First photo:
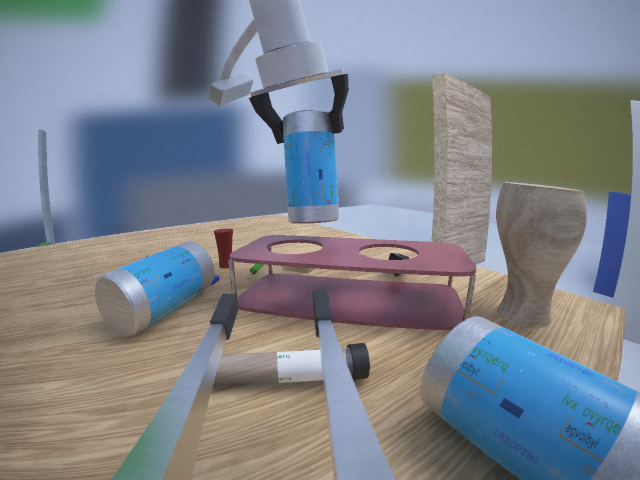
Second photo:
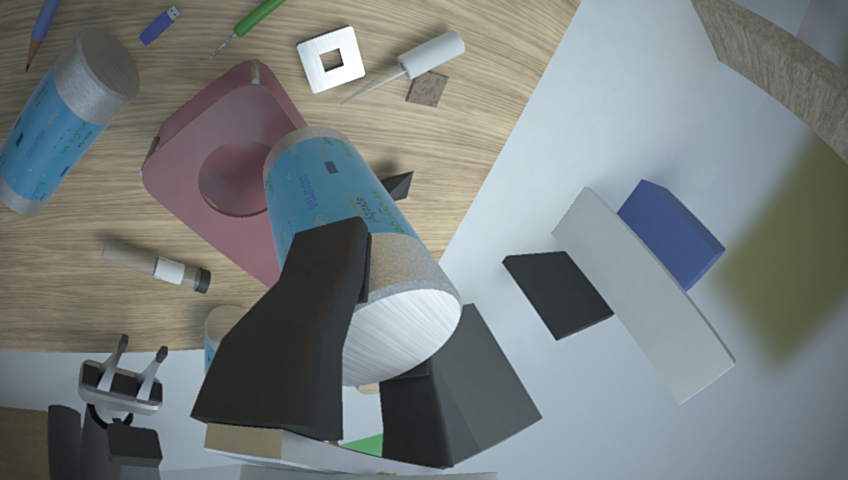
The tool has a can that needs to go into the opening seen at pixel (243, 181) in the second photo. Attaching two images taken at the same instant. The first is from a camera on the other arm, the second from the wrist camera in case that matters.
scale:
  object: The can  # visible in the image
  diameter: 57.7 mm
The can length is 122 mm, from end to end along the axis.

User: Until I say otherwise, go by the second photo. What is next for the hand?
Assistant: Tilt the can's rear end 5 degrees away from the camera, pivoting on its leading end. Move the can 43 mm left and 12 mm away from the camera. Then slide it straight in.
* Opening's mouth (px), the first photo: (294, 246)
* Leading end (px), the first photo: (313, 221)
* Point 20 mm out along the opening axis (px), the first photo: (294, 227)
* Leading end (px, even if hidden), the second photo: (311, 170)
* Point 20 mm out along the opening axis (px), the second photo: (243, 201)
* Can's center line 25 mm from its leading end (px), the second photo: (320, 192)
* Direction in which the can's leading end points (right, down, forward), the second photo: [-0.45, -0.62, 0.64]
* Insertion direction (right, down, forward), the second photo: [-0.41, -0.69, 0.60]
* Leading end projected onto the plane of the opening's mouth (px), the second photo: (306, 154)
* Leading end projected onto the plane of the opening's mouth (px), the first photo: (314, 237)
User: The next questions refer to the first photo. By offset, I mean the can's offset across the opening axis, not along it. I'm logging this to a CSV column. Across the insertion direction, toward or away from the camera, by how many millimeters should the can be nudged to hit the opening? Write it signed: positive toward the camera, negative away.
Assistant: 39
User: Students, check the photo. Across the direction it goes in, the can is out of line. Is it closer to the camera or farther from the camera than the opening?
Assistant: Farther
